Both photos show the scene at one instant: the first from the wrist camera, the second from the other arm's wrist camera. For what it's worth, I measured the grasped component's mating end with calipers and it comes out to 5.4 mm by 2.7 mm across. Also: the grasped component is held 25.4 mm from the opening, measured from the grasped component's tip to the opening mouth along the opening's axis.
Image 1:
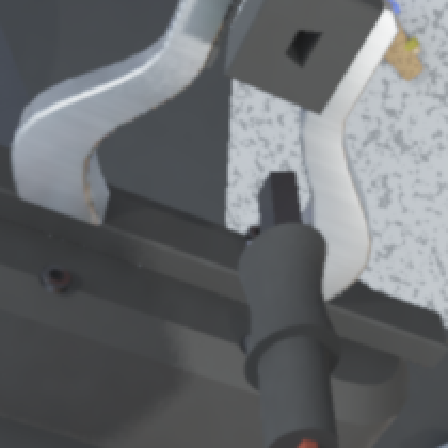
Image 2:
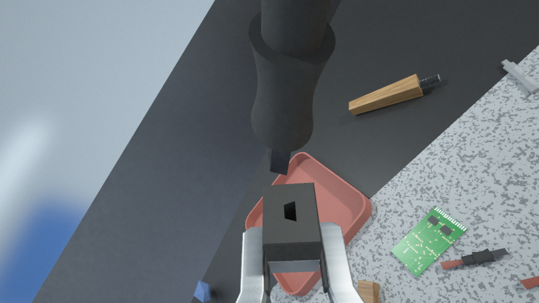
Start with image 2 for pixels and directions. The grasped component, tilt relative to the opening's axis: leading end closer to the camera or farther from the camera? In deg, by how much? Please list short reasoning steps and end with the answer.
If it were straight, the grasped component would be seen about 37° from end-on
It's seen about 33° from end-on
Its back end leans 37 - 33 = 4° closer to the camera, so its leading end points farther from the camera
=> 4° farther
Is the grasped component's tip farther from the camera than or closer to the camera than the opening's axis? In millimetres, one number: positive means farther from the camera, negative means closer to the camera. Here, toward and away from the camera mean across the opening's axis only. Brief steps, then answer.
Image 2: leading end at (277, 162), opening at (289, 211)
Image 1: leading end at (274, 184), opening at (302, 46)
Let g be the gap along the axis, d the offset away from image 2's camera, and s the offset to the right in image 2
s ≈ -1.6 mm
In image 2 it looks 8.3 mm out along the axis: 0.45 g + 0.89 d + 0.02 s = 8.3
In image 1 it looks 14.7 mm out along the axis: 0.49 g - 0.79 d + 0.35 s = 14.7
Solving: g = 25.5 mm, d = -3.5 mm
=> -3.5
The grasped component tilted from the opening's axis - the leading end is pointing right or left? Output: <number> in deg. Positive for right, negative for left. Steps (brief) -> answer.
Leading end at (277, 162)
20 mm back along its center line: (288, 64)
If it were straight, that would be at (263, 58)
The difference has a component of 23.4 px right
At about 8.86 px/mm, that's 23.4 / 8.86 = 2.6 mm
Its back end leans asin(2.6 / 20) = 7° that way, so its leading end points left
=> -7
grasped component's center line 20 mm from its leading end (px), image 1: (289, 329)
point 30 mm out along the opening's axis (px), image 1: (301, 192)
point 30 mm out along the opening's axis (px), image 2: (282, 128)
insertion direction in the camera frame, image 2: [0.10, 0.63, 0.77]
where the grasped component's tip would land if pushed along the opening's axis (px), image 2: (285, 224)
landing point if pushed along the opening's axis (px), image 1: (279, 64)
